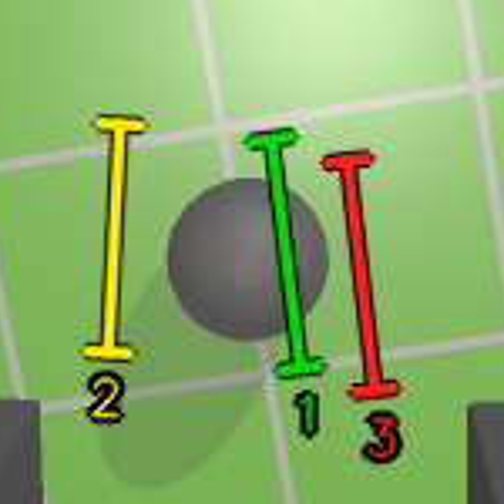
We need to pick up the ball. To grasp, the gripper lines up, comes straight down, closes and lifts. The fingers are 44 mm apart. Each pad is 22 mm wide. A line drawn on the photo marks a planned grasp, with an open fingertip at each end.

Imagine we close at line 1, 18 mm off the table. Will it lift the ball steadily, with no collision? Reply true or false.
true
